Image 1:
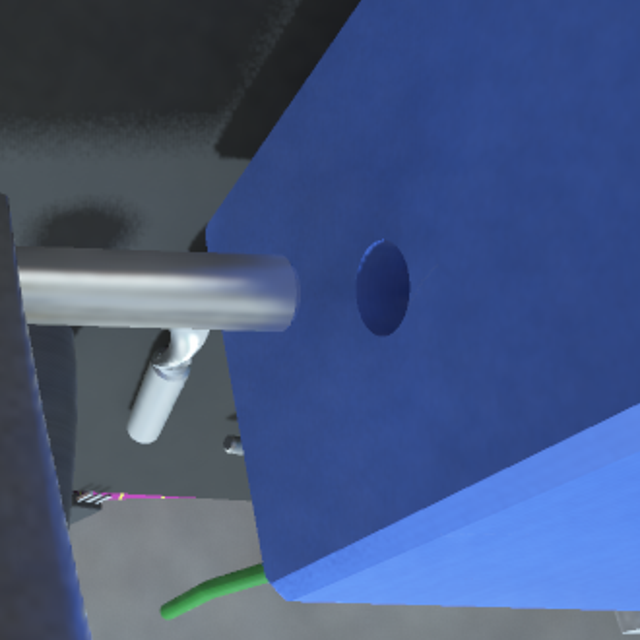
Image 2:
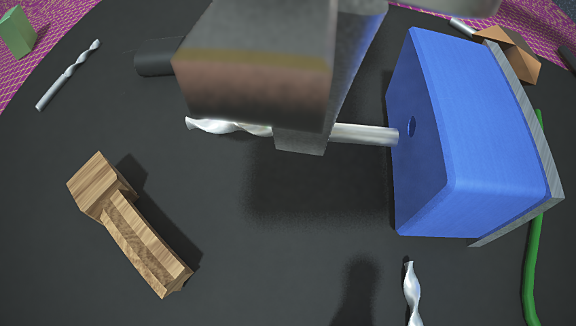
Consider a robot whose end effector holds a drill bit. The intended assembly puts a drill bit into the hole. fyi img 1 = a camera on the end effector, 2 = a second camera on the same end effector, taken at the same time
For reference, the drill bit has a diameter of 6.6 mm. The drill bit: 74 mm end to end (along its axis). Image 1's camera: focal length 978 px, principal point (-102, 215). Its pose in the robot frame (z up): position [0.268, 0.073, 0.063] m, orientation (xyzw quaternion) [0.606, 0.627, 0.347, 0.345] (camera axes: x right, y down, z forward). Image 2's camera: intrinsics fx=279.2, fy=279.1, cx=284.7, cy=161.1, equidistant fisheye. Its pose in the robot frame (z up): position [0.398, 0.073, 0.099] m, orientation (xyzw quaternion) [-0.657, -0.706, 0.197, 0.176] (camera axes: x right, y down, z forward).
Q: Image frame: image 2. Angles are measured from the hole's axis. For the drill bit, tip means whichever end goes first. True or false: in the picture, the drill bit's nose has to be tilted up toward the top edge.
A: False

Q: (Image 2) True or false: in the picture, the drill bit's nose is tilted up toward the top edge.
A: True

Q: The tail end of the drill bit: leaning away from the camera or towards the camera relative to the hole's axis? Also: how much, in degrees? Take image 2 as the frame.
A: Towards, 1°

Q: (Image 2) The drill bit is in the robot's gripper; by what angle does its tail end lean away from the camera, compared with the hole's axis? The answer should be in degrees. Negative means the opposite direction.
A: -1

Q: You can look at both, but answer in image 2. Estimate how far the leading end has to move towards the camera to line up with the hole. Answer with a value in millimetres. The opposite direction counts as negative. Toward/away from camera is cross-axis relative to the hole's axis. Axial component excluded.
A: -1.7

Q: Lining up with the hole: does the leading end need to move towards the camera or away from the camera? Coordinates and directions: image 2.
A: Away

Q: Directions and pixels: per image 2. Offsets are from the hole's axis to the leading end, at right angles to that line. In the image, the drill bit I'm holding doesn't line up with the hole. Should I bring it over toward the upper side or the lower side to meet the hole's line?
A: upper

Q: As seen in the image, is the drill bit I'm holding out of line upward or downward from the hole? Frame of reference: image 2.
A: downward
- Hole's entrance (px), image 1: (381, 288)
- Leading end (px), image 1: (286, 293)
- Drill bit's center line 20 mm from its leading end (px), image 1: (53, 285)
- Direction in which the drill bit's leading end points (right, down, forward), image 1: [1.00, 0.03, 0.03]
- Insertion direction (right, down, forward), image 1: [1.00, 0.05, 0.06]
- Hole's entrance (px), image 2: (411, 126)
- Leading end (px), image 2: (397, 137)
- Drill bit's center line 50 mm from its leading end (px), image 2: (253, 126)
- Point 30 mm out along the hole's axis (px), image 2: (329, 116)
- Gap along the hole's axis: 5.6 mm
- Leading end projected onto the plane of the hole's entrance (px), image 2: (411, 139)
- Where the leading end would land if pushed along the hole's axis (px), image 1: (350, 296)
